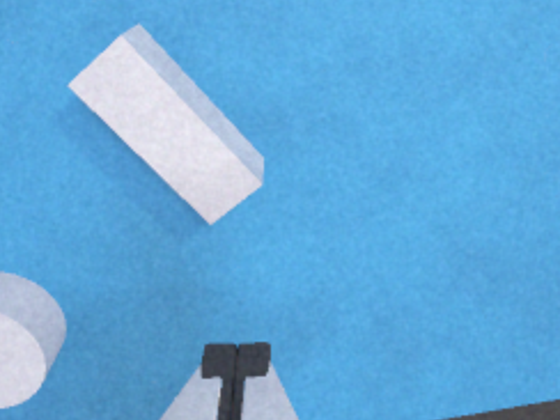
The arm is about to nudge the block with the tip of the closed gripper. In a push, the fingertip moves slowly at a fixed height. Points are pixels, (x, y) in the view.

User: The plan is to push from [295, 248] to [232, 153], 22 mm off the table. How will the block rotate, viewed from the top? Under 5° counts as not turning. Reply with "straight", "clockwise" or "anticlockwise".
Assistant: anticlockwise
